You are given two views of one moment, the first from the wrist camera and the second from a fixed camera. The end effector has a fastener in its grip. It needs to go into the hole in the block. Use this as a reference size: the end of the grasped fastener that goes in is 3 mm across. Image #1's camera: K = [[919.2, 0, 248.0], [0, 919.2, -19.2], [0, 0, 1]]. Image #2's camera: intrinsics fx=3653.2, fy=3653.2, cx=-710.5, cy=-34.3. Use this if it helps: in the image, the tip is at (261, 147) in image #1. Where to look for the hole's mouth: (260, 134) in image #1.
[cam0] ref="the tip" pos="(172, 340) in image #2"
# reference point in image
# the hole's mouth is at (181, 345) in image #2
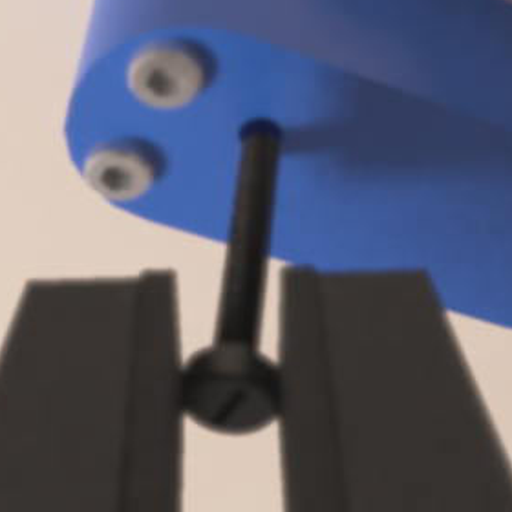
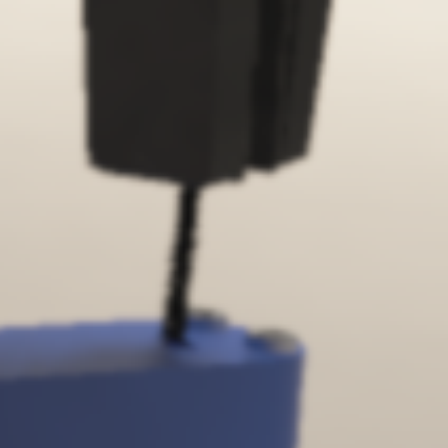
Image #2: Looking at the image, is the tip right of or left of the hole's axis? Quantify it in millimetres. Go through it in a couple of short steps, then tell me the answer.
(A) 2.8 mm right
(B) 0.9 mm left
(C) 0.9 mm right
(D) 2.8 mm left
Tip at (172, 340), hole at (181, 345)
Gap along the axis ≈ 0.3 mm
Pushed straight in, it lands at (171, 343)
Its miss has a component of 9.5 px left
Scale that way ≈ 10.65 px/mm
Offset = 9.5 / 10.65 = 0.9 mm
So: B
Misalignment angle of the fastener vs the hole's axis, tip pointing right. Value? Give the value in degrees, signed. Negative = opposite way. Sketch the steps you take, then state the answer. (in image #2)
Tip at (172, 340)
10 mm back along its center line: (184, 238)
If it were straight, that would be at (180, 239)
The difference has a component of 4.4 px right
At about 10.66 px/mm, that's 4.4 / 10.66 = 0.4 mm
Its rear end leans asin(0.4 / 10) = 2° that way, so its tip points left
So: -2
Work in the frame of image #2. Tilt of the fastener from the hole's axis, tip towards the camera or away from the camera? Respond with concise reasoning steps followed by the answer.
If it were straight, the fastener would be seen about 79° from end-on
It's seen about 85° from end-on
Its rear end leans 85 - 79 = 6° away from the camera, so its tip points towards the camera
So: towards
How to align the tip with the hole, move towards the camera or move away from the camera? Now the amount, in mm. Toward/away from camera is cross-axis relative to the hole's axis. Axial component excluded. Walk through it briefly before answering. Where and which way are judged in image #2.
Image #2: tip at (172, 340), hole at (181, 345)
Image #1: tip at (261, 147), hole at (260, 134)
Let g be the gap along the axis, d the offset away from image #2's camera, and s the offset to the right in image #2
s ≈ -0.9 mm
In image #2 it looks 0.4 mm out along the axis: 0.98 g + 0.19 d = 0.4
In image #1 it looks 0.0 mm across the axis (right is positive): -0.92 d - 0.4 s = 0.0
Solving: g = 0.3 mm, d = 0.4 mm
So: 0.4 mm towards
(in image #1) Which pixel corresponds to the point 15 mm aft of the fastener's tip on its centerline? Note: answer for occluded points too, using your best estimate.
(240, 315)
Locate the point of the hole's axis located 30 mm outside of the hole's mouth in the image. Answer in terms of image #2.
(205, 38)
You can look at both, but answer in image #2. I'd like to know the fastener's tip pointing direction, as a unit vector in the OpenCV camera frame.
[-0.11, 0.99, 0.02]
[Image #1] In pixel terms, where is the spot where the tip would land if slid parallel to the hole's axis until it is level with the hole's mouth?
(261, 144)
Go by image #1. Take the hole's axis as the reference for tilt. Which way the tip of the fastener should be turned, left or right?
It should be turned to the left.
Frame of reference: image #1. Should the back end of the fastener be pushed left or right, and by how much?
Right, 6°
